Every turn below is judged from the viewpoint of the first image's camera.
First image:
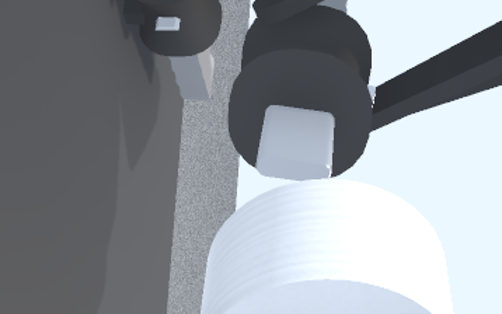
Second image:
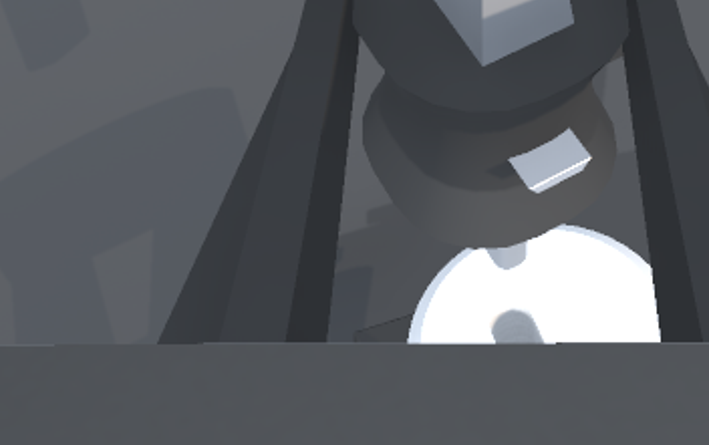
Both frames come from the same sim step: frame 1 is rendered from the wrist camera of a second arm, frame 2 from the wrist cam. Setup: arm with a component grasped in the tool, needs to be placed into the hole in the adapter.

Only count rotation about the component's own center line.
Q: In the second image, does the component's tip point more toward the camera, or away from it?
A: away
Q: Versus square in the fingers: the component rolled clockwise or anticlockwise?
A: clockwise
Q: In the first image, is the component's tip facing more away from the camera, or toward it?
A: toward
